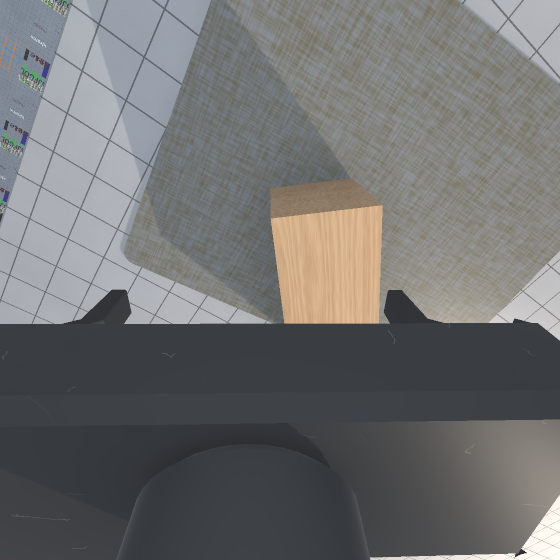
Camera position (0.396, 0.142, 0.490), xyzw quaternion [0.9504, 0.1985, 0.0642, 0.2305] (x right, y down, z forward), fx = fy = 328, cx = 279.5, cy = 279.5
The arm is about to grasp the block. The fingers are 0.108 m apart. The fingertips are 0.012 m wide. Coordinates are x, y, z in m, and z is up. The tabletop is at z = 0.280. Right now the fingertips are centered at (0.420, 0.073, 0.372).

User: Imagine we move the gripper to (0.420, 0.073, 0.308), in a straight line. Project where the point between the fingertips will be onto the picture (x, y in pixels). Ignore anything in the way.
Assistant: (261, 245)

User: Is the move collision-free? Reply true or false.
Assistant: false

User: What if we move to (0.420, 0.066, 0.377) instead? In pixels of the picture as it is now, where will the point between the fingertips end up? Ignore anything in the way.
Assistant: (252, 321)

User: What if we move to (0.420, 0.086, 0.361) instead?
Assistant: (270, 265)
